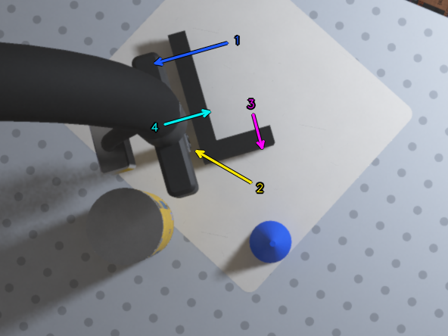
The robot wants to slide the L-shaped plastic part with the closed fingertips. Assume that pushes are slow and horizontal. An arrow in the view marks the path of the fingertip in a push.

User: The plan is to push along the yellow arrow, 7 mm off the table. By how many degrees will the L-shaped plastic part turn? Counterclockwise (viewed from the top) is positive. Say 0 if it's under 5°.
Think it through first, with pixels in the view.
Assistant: The push goes from (250, 182) to (196, 151).
In the view, it goes mostly left.
The center of mass is at (209, 111).
The push's line passes below the center of mass.
Pushing left, below the center of mass, turns it clockwise.
Answer: -14
